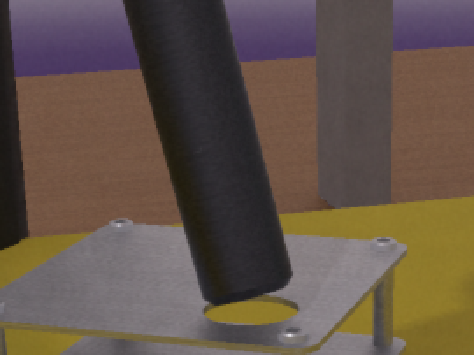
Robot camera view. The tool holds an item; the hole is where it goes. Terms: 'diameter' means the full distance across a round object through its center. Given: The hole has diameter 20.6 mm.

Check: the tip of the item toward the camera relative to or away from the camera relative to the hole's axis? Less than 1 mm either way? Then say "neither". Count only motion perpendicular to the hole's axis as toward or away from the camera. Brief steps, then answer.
Leading end at (250, 295), hole at (250, 309)
Gap along the axis ≈ 3.7 mm
Pushed straight in, it lands at (250, 312)
Its miss has a component of 2.8 px toward the camera
Scale that way ≈ 1.48 px/mm
Offset = 2.8 / 1.48 = 1.9 mm
Answer: toward

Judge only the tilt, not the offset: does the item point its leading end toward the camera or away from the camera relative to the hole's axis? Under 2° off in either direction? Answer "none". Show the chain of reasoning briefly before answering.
If it were straight, the item would be seen about 73° from end-on
It's seen about 86° from end-on
Its rear end leans 86 - 73 = 13° away from the camera, so its leading end points toward the camera
Answer: toward

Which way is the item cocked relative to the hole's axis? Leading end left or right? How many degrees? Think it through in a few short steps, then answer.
Leading end at (250, 295)
50 mm back along its center line: (187, 54)
If it were straight, that would be at (242, 48)
The difference has a component of 56.8 px left
At about 5.03 px/mm, that's 56.8 / 5.03 = 11.3 mm
Its rear end leans asin(11.3 / 50) = 13° that way, so its leading end points right
Answer: 13° right

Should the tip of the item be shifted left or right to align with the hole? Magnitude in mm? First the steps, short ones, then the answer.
Leading end at (250, 295), hole at (250, 309)
Gap along the axis ≈ 3.7 mm
Pushed straight in, it lands at (250, 312)
Its miss has a component of 0.2 px left
Scale that way ≈ 4.73 px/mm
Offset = 0.2 / 4.73 = 0.0 mm
Answer: 0.0 mm
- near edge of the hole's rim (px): (251, 325)
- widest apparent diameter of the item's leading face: 75 px
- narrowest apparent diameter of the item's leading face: 6 px
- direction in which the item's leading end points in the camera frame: [0.25, 0.94, 0.22]
